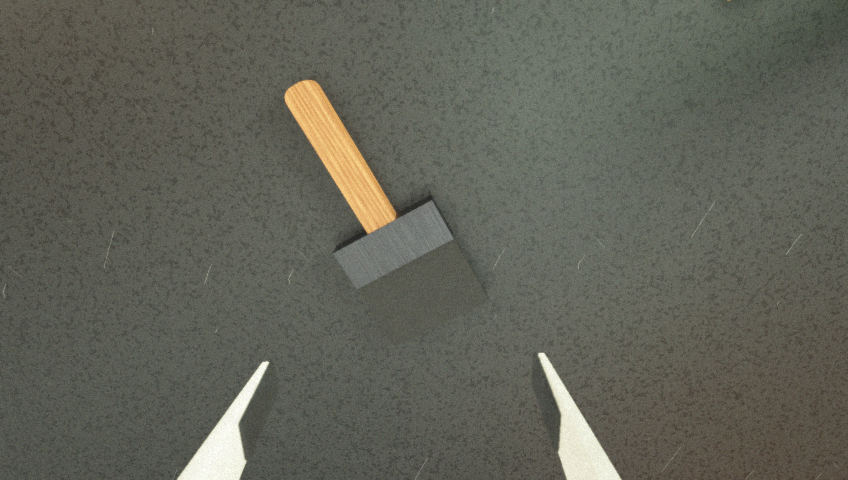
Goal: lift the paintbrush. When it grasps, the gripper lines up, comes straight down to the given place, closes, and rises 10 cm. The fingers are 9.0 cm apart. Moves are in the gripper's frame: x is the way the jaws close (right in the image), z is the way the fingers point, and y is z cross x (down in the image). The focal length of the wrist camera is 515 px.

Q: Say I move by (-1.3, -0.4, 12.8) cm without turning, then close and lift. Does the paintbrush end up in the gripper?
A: Yes.

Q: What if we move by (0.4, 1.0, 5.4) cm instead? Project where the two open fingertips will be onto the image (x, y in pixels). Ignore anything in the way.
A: (320, 325) and (517, 319)

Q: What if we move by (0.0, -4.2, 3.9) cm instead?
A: (289, 229) and (516, 221)
